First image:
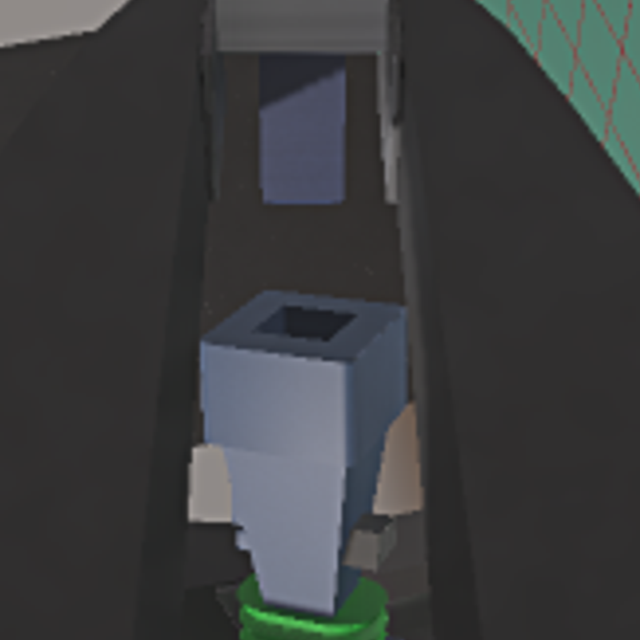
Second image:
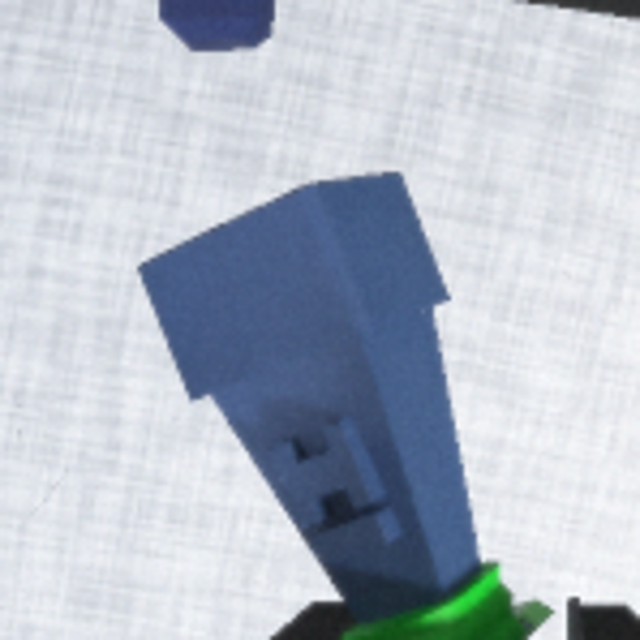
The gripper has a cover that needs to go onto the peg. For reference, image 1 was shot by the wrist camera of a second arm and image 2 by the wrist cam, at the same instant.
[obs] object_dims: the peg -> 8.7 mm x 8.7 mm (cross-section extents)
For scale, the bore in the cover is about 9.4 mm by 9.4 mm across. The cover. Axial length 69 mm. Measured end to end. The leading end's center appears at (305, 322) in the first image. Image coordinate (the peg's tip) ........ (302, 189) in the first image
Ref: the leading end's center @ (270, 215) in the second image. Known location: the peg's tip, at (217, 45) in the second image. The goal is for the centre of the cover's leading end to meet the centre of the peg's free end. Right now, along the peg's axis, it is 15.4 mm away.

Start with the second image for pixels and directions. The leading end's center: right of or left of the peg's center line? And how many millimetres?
Right, 4.8 mm
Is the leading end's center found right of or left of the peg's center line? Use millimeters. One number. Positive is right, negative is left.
4.8
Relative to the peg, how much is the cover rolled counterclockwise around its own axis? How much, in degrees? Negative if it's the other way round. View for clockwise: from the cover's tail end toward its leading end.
23
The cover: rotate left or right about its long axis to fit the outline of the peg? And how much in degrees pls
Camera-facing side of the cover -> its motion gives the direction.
Right, 23°
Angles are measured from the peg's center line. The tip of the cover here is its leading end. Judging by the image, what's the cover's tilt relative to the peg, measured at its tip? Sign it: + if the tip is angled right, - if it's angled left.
-21°
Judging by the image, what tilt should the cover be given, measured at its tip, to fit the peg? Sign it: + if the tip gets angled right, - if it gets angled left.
21°
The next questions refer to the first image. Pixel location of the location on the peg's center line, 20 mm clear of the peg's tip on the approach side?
(303, 323)
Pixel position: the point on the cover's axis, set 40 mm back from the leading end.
(313, 618)
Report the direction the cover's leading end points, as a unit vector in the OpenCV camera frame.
[-0.01, -0.98, -0.18]
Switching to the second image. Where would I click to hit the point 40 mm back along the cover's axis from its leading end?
(436, 634)
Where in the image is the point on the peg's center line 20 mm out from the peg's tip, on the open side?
(215, 268)
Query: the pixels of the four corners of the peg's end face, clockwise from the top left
(181, 40), (243, 38), (252, 49), (192, 52)
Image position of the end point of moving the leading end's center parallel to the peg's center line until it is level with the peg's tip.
(273, 43)
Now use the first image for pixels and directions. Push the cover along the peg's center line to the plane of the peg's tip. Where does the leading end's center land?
(304, 216)
